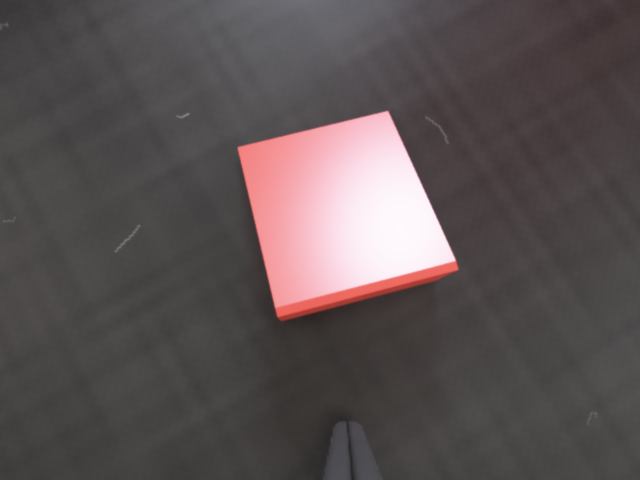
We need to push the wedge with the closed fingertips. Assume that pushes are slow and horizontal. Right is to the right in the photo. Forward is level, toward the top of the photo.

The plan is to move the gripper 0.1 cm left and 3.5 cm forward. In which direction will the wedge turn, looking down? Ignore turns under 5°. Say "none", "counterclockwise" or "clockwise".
none

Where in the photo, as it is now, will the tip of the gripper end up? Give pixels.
[342, 278]

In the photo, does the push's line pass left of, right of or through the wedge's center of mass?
Through it
